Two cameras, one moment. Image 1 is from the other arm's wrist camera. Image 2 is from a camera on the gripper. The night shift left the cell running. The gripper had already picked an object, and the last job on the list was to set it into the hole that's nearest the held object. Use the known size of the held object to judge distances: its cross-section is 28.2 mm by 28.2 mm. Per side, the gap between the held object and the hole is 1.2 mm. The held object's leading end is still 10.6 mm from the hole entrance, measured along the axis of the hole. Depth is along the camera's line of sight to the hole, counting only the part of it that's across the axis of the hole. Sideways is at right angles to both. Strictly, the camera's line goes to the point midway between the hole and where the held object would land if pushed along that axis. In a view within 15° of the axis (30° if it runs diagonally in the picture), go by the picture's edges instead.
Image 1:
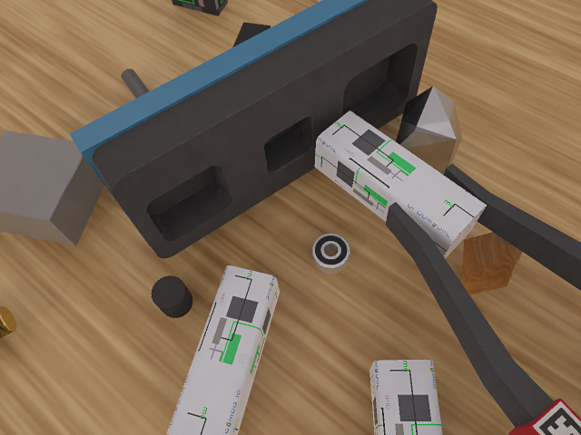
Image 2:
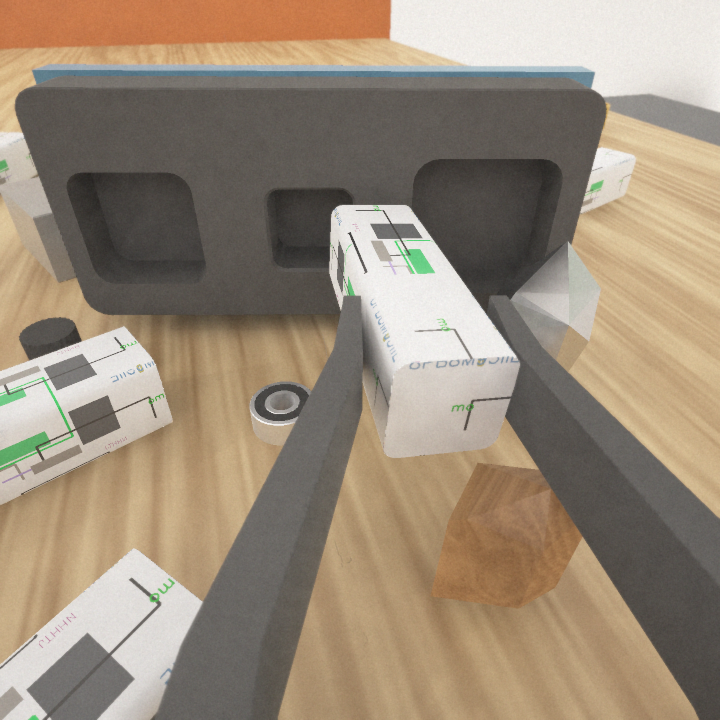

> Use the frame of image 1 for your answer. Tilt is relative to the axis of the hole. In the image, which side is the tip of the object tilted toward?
Left
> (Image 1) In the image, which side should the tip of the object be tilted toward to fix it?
Right
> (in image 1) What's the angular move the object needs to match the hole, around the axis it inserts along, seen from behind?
4 degrees counterclockwise
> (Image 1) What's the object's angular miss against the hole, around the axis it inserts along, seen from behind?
4 degrees clockwise
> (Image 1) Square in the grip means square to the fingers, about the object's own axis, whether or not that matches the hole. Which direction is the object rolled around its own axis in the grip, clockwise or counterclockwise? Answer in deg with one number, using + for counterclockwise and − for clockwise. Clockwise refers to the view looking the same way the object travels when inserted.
-3
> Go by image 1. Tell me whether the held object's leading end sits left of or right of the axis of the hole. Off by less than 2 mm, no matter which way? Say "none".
Right
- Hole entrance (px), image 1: [290, 146]
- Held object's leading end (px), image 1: [332, 139]
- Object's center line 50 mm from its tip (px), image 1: [404, 192]
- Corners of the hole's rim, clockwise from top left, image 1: [264, 143], [312, 114], [313, 149], [269, 175]
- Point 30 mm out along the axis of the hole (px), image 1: [322, 183]
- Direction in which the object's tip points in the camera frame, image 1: [-0.71, -0.60, 0.37]
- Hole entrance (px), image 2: [311, 231]
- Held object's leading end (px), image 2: [370, 244]
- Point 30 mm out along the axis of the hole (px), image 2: [305, 270]
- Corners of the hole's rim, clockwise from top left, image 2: [264, 190], [352, 190], [353, 269], [273, 269]
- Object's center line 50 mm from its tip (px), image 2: [407, 322]
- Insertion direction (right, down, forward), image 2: [-0.02, -0.60, 0.80]
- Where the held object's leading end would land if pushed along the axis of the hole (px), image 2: [369, 231]
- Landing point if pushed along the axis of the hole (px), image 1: [321, 127]
